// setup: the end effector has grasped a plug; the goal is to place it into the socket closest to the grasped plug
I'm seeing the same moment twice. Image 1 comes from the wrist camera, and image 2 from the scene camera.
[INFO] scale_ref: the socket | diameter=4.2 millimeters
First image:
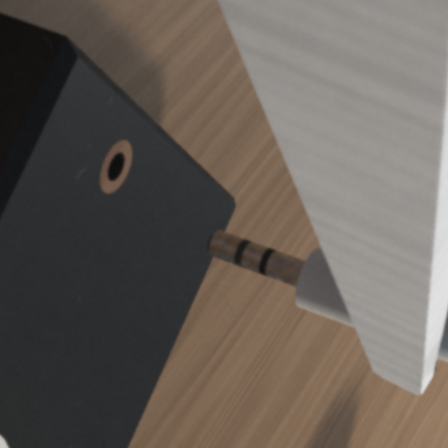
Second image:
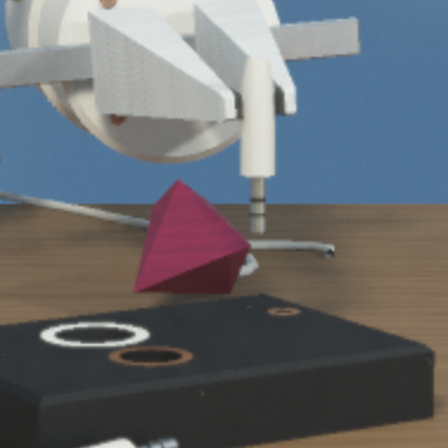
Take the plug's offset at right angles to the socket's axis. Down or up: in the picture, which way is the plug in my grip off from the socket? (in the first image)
down
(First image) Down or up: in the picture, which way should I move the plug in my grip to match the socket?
up
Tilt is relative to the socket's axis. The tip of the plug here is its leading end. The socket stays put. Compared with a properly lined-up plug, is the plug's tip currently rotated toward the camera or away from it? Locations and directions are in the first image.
The tip is rotated 2° away from the camera.
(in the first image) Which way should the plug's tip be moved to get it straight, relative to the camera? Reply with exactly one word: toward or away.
toward
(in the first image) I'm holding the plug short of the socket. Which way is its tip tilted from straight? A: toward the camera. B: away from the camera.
B
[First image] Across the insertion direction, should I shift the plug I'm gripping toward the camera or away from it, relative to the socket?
I should shift it away from the camera.
